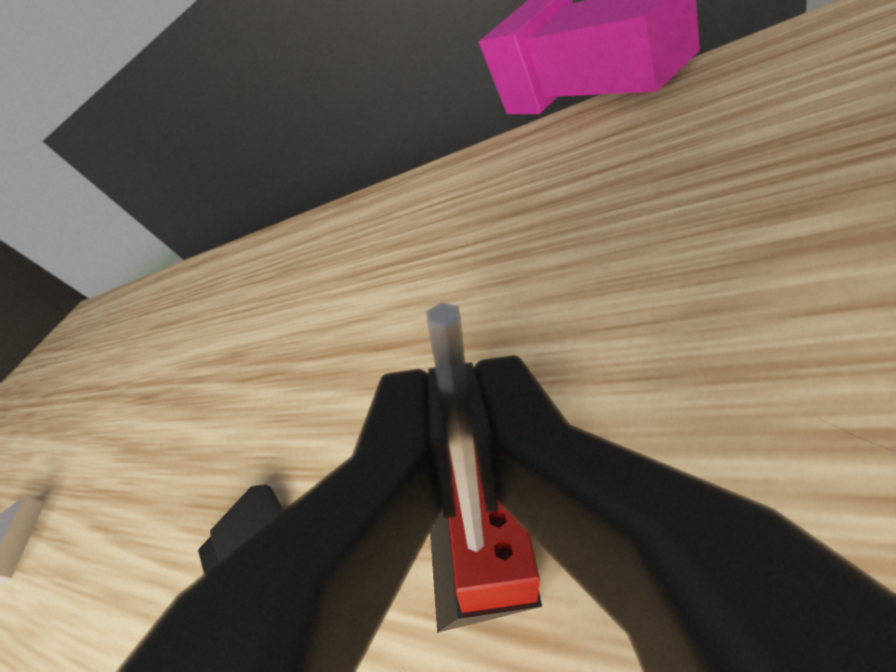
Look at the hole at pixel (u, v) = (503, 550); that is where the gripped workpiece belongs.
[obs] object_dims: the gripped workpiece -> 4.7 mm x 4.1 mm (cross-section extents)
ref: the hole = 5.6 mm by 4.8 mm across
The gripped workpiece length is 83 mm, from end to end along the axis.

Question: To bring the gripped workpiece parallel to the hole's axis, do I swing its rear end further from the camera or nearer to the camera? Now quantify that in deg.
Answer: further, 2°
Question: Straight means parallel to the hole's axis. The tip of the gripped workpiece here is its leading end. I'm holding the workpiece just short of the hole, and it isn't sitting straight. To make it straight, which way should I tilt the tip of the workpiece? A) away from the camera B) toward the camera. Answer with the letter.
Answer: B
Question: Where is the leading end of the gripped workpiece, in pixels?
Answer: (475, 542)
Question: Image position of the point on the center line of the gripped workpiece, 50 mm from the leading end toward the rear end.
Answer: (461, 447)
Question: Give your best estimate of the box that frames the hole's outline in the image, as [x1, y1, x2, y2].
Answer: [494, 540, 513, 560]
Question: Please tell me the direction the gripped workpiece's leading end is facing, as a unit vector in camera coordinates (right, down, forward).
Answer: [0.09, 0.69, 0.72]
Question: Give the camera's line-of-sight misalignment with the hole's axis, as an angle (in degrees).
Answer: 19°
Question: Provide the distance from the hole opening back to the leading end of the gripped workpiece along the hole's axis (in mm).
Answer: 7.9 mm
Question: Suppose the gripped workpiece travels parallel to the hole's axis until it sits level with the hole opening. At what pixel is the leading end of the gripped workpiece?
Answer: (476, 553)
